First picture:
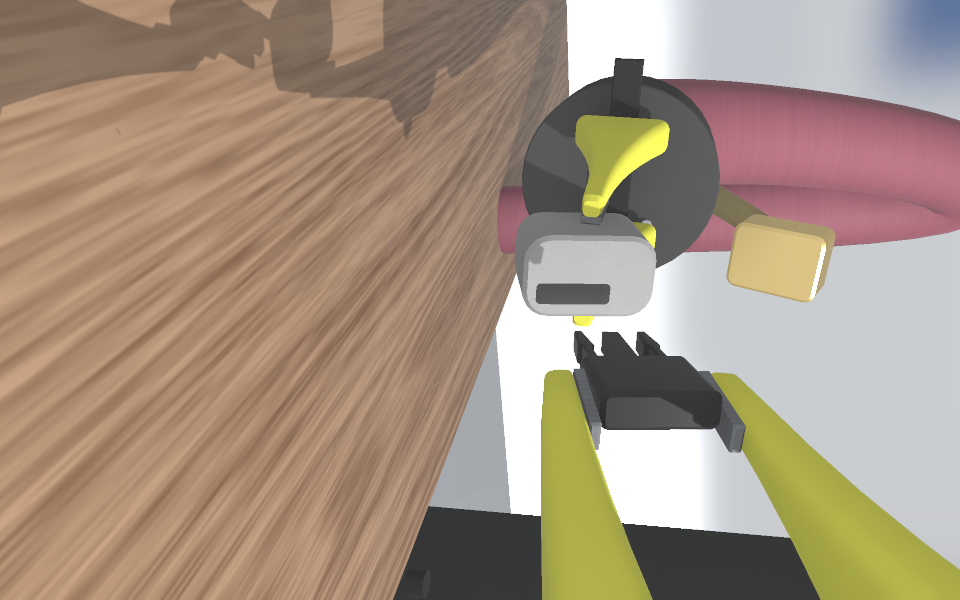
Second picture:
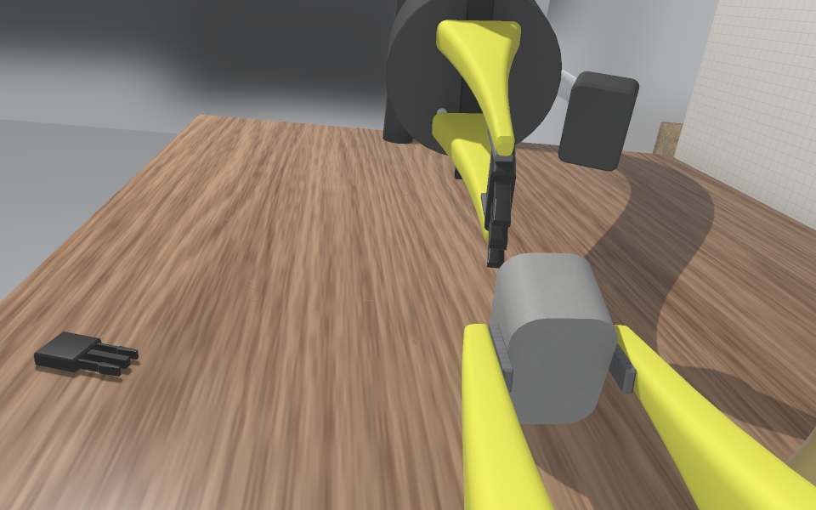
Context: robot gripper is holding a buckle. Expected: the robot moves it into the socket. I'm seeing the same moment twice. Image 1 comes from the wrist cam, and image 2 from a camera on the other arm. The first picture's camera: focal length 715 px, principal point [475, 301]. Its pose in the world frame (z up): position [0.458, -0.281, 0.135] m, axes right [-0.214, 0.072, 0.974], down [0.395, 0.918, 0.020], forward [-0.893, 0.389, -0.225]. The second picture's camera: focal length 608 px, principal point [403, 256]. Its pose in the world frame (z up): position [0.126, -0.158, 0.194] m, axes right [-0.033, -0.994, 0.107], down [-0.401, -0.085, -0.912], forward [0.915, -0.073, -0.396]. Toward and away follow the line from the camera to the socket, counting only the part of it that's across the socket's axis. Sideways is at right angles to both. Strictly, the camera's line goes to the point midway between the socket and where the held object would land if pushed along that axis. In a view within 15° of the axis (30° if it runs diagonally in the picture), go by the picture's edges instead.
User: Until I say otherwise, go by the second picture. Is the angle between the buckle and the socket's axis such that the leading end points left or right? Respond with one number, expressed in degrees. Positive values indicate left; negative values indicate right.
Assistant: 7.9

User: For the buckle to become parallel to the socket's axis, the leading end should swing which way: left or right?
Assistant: Right

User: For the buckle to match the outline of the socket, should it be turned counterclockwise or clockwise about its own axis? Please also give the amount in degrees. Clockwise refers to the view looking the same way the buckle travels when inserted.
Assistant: 0.0°

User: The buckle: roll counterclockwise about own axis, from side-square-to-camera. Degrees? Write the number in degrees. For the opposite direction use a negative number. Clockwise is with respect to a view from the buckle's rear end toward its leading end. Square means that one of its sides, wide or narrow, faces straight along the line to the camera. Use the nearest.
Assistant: 5.2

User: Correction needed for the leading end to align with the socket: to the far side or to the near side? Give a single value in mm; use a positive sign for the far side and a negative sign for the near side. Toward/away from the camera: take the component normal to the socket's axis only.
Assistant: 5.5

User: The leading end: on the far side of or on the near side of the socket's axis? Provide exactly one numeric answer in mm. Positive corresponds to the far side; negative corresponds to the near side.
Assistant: -5.5

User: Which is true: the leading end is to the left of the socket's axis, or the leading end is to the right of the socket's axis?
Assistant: Left

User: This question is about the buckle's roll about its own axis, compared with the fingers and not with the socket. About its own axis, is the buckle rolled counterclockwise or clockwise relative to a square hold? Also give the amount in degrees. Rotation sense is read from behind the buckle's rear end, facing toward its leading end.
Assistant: Counterclockwise, 0.3°

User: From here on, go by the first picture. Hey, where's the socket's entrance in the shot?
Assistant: [573, 294]

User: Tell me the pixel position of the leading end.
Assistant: [608, 340]

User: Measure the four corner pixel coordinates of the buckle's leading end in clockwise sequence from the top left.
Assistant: [574, 331], [644, 331], [643, 350], [573, 350]

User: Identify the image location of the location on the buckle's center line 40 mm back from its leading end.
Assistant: [655, 403]

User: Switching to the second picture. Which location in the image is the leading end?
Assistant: [498, 245]

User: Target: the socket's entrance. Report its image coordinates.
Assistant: [516, 316]

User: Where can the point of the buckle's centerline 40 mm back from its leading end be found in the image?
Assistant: [500, 176]

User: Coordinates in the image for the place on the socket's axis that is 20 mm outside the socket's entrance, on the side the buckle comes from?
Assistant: [506, 270]

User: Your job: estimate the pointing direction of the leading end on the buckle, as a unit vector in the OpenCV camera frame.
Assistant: [-0.14, 0.62, -0.78]

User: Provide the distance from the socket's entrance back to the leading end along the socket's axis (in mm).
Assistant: 25.7 mm

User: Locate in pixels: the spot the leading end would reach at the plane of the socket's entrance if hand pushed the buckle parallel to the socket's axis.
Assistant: [510, 303]

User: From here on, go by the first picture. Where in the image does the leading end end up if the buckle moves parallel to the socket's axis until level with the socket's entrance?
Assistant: [590, 301]

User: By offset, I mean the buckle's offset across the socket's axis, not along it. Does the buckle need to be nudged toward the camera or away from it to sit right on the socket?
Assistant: Toward it
